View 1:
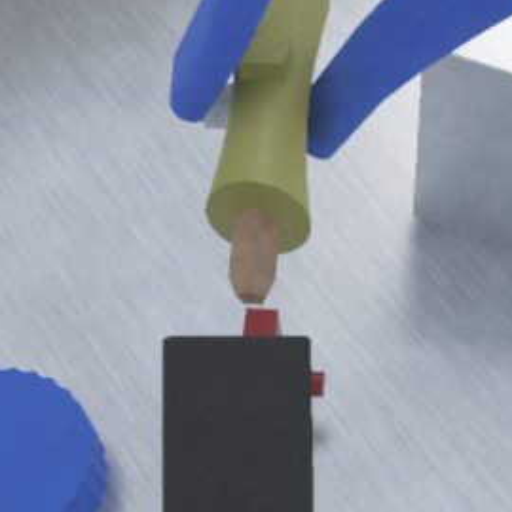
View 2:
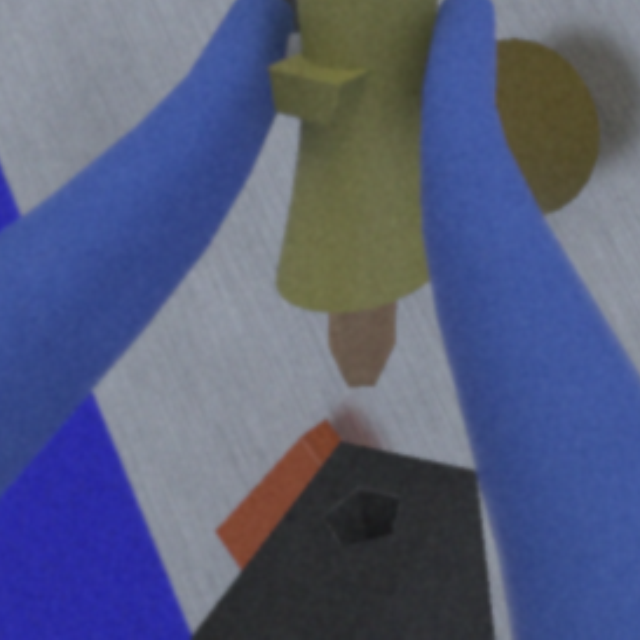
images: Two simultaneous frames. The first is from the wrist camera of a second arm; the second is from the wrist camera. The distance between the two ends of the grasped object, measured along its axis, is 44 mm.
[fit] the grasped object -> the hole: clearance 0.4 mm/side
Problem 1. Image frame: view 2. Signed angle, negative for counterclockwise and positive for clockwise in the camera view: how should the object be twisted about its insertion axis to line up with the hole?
-5°

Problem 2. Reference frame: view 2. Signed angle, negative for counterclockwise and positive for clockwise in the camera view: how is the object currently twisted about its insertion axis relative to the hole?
5°
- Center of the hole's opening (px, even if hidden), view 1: (250, 388)
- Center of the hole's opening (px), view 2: (363, 514)

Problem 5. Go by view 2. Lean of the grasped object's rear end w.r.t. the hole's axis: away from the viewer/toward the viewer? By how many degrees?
Away, 2°

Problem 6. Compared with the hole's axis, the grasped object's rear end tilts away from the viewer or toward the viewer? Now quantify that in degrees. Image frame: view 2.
Away, 2°
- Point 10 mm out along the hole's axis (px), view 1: (250, 308)
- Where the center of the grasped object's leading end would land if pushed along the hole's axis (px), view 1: (252, 393)

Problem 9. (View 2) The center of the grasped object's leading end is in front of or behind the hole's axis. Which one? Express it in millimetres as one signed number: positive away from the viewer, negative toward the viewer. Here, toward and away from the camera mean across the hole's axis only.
+2

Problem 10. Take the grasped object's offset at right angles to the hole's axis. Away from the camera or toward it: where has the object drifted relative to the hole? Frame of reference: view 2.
Away from it
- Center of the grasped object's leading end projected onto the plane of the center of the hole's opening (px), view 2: (376, 495)
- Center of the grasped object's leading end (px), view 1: (251, 299)
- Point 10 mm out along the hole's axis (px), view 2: (350, 414)
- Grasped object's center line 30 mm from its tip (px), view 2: (369, 46)
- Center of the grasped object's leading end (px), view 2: (361, 376)

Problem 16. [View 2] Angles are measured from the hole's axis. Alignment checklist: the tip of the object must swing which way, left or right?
right
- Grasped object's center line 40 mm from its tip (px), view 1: (278, 20)
